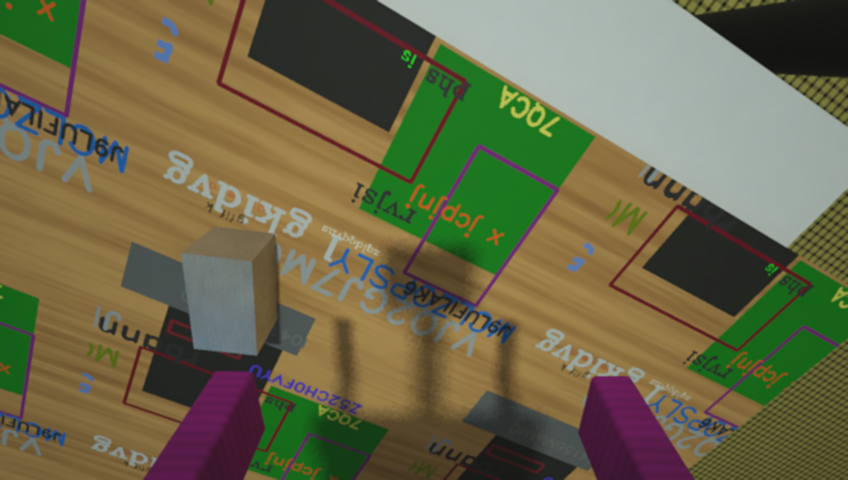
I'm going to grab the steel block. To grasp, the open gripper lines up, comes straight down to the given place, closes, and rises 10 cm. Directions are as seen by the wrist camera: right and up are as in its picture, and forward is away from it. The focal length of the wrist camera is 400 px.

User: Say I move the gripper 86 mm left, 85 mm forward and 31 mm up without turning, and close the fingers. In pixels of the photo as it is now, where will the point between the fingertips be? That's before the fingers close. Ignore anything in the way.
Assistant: (230, 255)

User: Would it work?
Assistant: Yes.

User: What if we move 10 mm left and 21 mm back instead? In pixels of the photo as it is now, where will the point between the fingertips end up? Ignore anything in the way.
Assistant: (364, 452)

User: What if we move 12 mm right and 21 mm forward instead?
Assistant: (462, 373)
